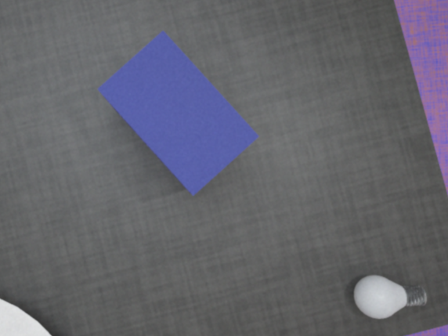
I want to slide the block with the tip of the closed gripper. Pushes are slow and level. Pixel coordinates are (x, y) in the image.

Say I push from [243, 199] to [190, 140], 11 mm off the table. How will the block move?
It slides along with almost no turn.
